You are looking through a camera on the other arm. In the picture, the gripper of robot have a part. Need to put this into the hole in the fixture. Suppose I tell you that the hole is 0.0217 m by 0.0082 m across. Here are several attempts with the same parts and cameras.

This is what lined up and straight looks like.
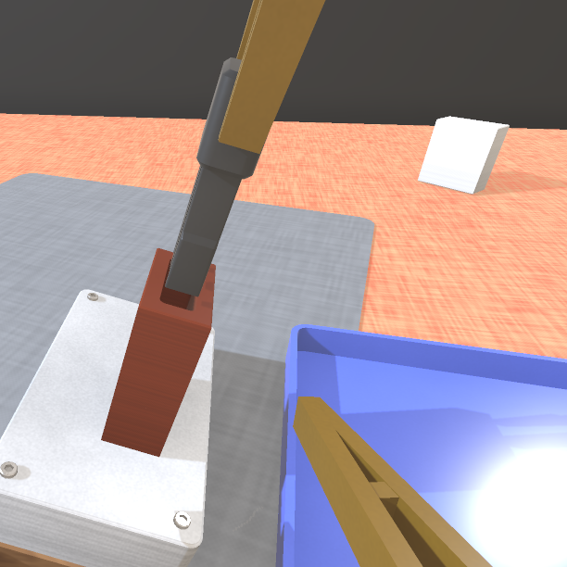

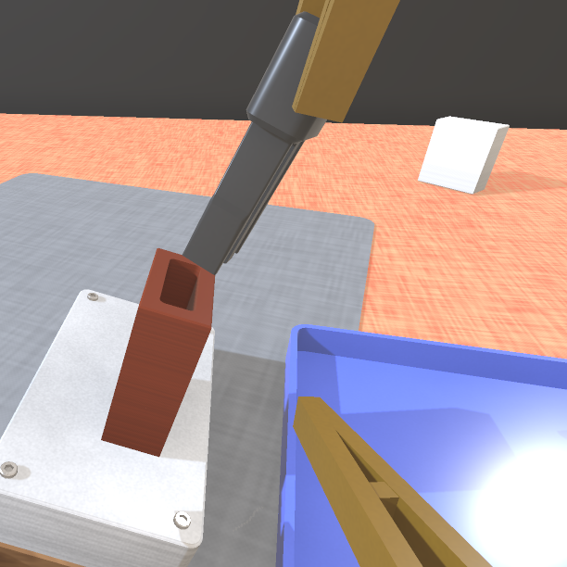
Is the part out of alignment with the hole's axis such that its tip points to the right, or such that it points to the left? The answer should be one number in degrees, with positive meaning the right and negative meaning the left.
-9
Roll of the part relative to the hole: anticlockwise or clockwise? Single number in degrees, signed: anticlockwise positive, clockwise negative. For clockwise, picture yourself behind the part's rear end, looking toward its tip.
-18
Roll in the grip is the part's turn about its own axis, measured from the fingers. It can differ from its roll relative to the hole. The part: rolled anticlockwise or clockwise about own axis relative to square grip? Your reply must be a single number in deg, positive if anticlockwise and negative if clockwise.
-18
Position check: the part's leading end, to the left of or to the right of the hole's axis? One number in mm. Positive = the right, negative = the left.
4
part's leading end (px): [212, 253]
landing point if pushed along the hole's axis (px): [195, 299]

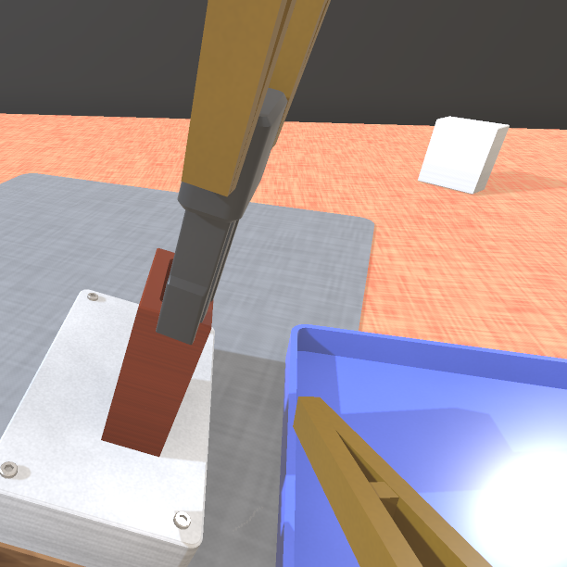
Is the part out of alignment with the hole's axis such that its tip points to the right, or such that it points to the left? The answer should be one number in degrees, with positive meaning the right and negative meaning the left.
3
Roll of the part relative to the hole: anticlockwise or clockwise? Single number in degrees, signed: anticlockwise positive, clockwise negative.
-11
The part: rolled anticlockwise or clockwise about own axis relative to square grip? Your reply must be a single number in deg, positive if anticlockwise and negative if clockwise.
4
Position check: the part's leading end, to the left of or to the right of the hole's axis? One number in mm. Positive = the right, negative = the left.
3
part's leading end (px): [186, 313]
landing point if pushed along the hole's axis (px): [185, 316]

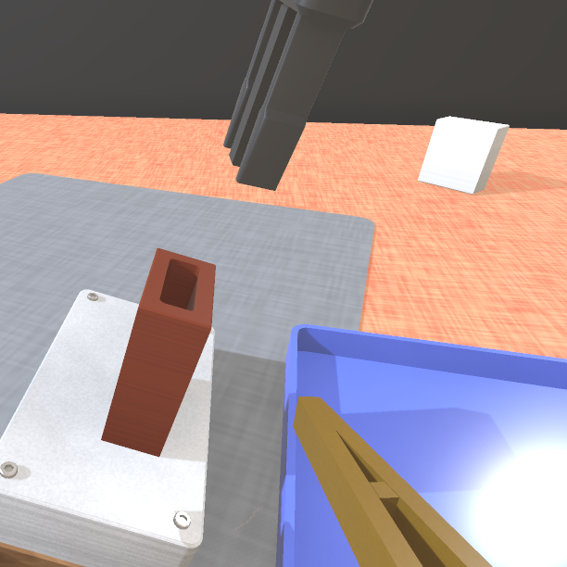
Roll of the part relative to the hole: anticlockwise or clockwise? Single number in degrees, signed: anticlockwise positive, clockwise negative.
11
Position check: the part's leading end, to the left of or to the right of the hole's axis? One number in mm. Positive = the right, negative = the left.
5
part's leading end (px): [247, 165]
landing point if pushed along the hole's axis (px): [202, 288]

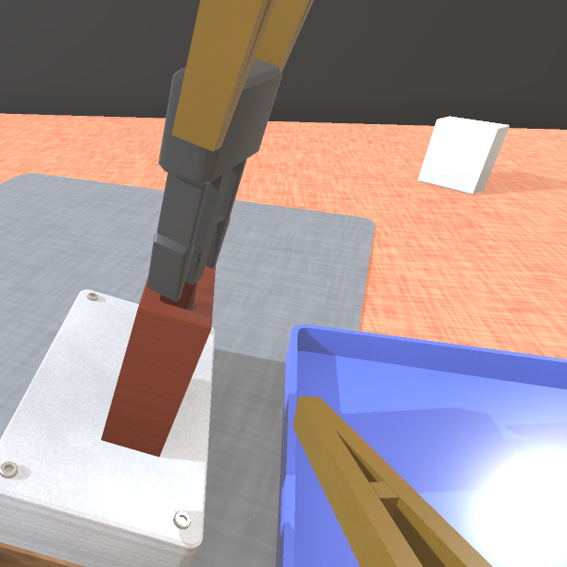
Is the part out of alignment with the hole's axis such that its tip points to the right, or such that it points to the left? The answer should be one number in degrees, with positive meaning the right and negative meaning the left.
4
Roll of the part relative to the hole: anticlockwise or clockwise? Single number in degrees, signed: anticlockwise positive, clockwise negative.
-23
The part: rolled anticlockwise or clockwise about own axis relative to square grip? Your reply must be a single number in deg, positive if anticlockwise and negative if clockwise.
-9
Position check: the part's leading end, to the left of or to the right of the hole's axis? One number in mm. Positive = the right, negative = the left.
0
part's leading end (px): [182, 275]
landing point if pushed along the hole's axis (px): [178, 287]

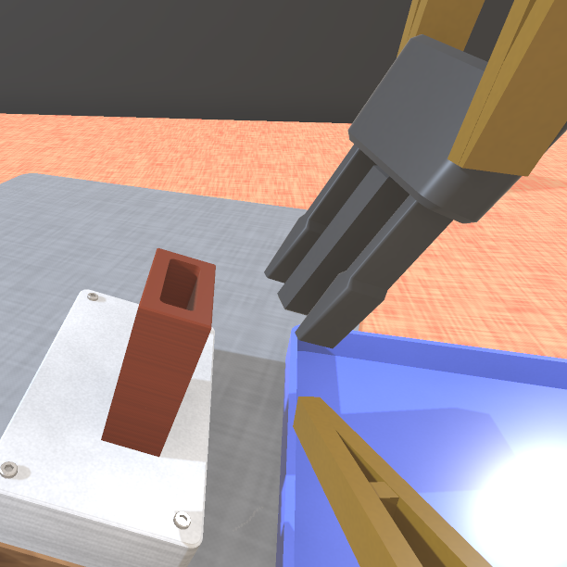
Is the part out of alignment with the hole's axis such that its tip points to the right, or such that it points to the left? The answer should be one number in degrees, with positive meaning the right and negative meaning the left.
-10
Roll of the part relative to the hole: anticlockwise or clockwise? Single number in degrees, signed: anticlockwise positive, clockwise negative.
18
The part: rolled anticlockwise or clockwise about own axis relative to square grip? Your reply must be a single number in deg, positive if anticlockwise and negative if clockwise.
19
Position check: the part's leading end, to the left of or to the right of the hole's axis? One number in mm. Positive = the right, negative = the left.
23
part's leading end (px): [296, 307]
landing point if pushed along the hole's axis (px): [268, 361]

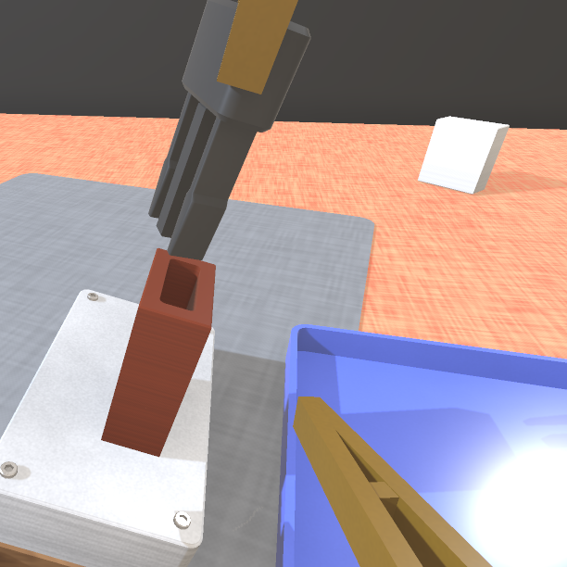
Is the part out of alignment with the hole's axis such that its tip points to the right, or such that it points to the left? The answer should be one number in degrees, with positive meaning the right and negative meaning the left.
-3
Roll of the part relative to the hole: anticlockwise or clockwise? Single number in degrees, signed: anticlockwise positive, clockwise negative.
22
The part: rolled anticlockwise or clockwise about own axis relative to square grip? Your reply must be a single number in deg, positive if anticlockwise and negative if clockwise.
22
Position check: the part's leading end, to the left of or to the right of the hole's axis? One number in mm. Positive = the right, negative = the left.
-5
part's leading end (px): [173, 235]
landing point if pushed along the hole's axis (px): [160, 279]

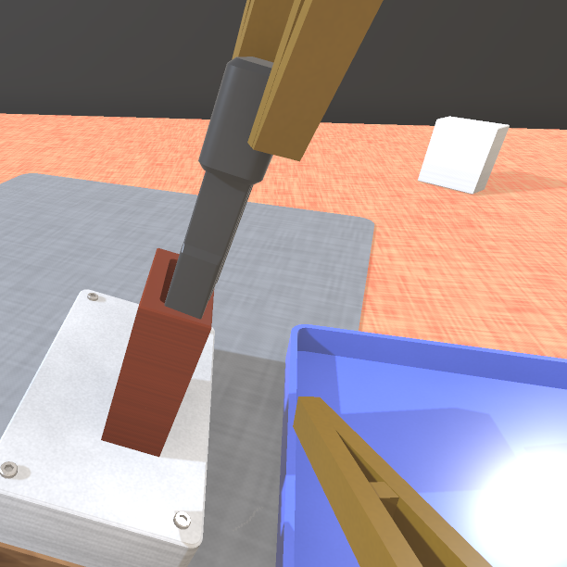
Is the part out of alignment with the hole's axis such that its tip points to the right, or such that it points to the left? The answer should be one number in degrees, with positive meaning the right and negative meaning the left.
1
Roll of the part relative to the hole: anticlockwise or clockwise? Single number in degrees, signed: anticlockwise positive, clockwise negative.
-9
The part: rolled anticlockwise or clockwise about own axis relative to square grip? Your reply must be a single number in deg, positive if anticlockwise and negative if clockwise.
-18
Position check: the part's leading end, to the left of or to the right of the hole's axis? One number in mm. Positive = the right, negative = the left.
3
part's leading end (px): [193, 291]
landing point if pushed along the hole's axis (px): [185, 312]
